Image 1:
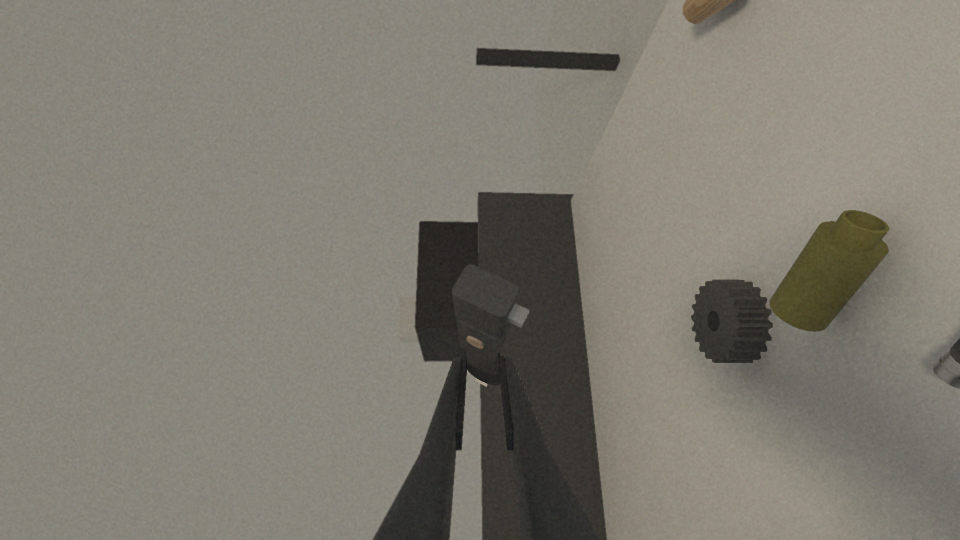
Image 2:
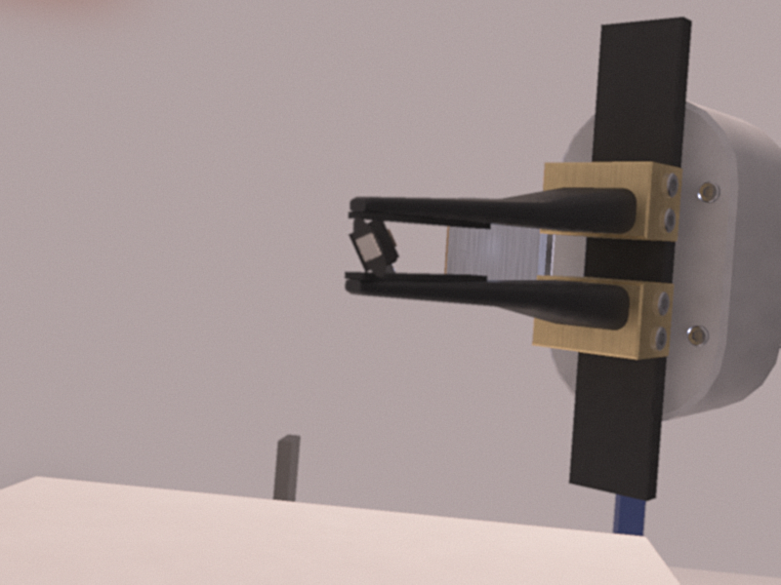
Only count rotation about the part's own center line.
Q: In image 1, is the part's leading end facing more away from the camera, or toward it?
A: away
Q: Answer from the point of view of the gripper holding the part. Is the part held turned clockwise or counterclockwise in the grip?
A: clockwise
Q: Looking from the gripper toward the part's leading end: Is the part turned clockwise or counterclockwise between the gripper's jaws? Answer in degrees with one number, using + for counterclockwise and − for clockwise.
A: -27.6
